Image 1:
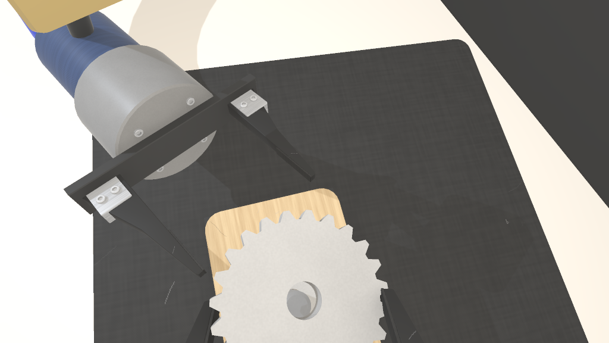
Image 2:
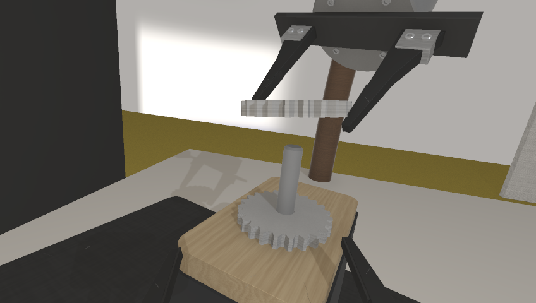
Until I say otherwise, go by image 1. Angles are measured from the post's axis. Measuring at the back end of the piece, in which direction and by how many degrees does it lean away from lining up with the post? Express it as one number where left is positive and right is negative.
-7.9°
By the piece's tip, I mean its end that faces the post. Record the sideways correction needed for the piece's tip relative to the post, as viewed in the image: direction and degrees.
Right, 7.9°
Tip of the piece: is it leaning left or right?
Left.
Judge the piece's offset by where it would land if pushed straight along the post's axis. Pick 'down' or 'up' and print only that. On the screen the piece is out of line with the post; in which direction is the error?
up
